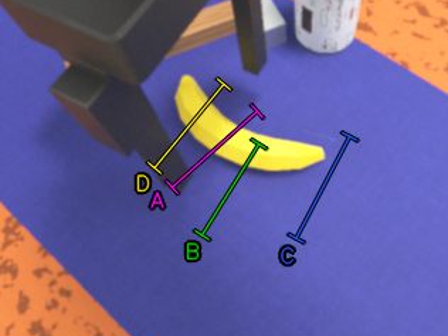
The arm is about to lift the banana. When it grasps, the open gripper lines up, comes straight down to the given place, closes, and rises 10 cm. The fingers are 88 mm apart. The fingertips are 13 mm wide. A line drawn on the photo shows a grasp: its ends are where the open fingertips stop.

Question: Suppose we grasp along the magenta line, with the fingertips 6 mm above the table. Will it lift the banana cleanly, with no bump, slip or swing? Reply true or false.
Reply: true
